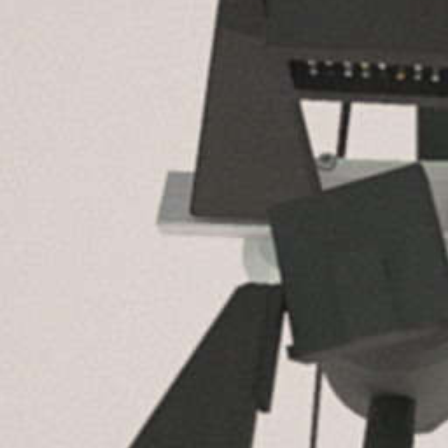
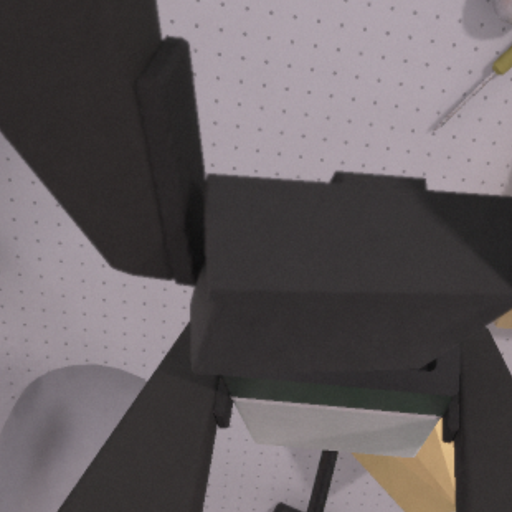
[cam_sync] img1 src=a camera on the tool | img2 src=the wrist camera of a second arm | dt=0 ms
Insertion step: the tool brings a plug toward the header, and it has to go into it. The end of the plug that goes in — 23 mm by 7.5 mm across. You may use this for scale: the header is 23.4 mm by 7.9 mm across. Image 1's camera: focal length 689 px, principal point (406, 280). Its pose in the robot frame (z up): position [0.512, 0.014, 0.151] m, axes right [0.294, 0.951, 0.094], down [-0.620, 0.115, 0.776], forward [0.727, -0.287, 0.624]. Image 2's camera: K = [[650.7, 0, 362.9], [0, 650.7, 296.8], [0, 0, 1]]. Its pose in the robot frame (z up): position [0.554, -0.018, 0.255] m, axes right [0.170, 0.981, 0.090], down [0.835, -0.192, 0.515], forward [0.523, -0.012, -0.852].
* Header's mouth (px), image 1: (373, 79)
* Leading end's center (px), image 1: (348, 192)
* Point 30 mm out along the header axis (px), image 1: (358, 284)
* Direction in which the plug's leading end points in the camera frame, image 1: [-0.22, -0.94, 0.25]
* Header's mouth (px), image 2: (342, 332)
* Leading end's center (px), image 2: (311, 335)
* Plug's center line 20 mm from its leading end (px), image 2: (381, 251)
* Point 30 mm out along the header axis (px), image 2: (350, 200)
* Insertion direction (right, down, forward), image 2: [-0.05, 0.40, 0.91]
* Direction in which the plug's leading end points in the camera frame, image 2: [-0.32, 0.35, 0.88]
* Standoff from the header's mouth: 0.0147 m
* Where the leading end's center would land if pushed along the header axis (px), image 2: (314, 378)
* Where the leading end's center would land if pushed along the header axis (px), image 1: (356, 101)
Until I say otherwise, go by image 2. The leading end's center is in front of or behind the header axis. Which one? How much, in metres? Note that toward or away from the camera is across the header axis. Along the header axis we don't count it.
In front, 0.0059 m
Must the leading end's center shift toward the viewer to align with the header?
No
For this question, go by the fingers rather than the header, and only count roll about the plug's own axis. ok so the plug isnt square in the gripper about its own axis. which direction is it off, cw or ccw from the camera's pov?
ccw
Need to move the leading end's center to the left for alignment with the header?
No
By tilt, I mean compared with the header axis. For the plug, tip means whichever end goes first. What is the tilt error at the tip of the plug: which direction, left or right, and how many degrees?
Left, 15.9°
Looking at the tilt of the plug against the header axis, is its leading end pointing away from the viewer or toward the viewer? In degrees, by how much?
Away, 2.5 degrees
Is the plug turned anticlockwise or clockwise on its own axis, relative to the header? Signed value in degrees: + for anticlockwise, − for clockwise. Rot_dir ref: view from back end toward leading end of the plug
11.5
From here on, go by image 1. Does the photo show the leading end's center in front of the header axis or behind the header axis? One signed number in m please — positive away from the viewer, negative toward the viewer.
0.0064
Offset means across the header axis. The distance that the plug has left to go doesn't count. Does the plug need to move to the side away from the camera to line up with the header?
No
